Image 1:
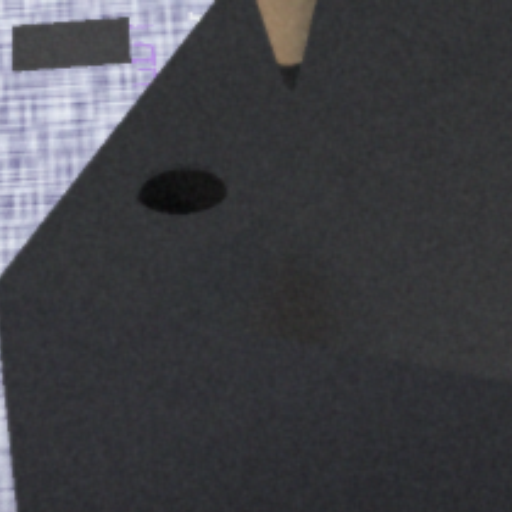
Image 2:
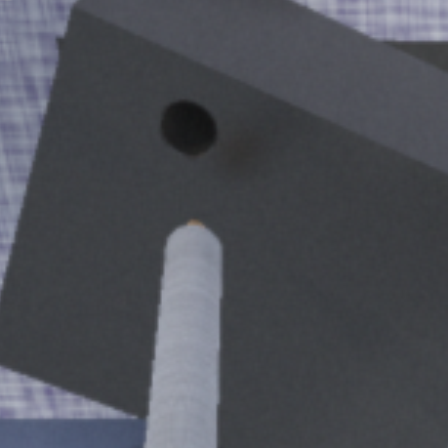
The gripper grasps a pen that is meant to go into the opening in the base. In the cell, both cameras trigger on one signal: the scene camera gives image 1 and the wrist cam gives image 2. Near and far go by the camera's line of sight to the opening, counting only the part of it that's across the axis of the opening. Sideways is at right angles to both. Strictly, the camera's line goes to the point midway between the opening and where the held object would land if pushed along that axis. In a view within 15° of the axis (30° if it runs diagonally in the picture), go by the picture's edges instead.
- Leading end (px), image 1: [290, 88]
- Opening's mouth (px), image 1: [182, 188]
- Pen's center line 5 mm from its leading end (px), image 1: [288, 36]
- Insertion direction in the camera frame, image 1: [0.08, 0.77, 0.63]
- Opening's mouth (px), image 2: [188, 129]
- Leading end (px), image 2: [196, 220]
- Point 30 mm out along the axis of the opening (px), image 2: [142, 211]
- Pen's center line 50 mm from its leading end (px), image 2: [185, 387]
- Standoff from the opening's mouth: 0.89 cm
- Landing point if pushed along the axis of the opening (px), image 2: [207, 196]
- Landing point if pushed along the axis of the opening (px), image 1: [293, 172]
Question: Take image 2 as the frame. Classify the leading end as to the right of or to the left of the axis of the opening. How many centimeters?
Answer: Right, 0.68 cm
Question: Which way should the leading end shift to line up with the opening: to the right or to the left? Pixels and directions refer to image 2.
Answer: Left
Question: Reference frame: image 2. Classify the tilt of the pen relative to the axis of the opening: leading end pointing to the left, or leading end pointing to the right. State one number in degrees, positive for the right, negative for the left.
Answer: -8
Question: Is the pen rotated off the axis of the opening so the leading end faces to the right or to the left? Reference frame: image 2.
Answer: Left
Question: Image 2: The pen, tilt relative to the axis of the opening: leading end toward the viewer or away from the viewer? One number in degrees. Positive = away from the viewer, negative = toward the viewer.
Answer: 6
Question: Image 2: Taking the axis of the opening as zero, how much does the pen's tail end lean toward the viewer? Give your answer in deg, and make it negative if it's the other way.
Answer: 6
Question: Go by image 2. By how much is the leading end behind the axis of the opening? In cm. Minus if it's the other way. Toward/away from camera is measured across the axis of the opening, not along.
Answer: 0.80
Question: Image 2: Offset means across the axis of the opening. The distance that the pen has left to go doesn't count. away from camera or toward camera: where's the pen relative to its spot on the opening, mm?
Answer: away from camera, 8.0 mm
